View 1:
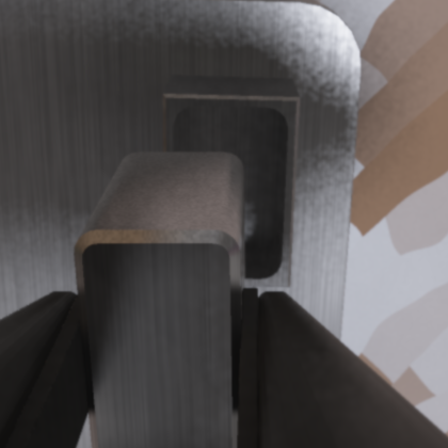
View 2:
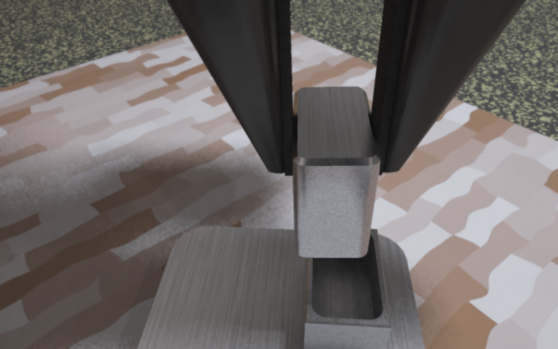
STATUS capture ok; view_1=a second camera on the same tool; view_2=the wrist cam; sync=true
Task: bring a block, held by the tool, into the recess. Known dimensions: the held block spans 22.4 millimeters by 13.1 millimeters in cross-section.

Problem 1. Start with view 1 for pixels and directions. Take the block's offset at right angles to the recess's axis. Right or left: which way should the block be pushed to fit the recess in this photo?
It should be pushed to the right.

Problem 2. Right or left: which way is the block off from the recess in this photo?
It's off to the left.

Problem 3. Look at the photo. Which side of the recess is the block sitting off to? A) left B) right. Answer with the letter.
A

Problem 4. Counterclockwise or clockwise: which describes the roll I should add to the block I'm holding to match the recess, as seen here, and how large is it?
Clockwise, 2°.

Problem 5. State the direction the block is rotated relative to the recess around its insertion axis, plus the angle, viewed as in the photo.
counterclockwise, 2°

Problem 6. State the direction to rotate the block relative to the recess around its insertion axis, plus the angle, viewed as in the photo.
clockwise, 2°
